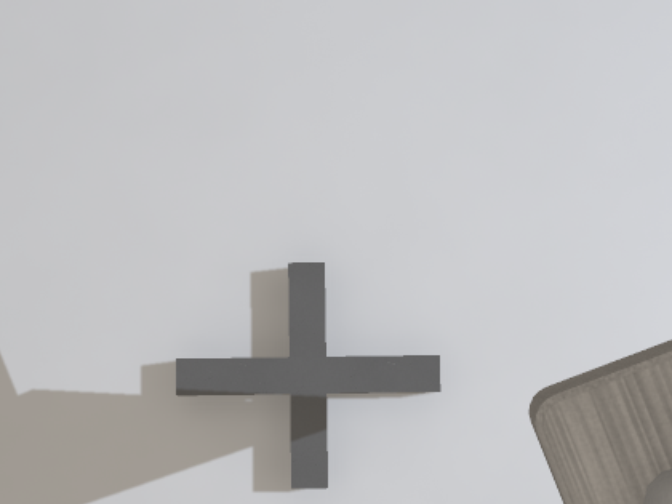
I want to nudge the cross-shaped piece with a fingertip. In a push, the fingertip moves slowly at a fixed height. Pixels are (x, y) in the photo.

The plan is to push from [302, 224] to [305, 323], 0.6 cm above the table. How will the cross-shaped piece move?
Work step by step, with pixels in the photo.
In the photo, it goes mostly down.
The center of mass is at [307, 375].
The push's line passes through the center of mass.
Pushing down, through the center of mass, slides it with almost no turn.
Answer: It slides along with almost no turn.
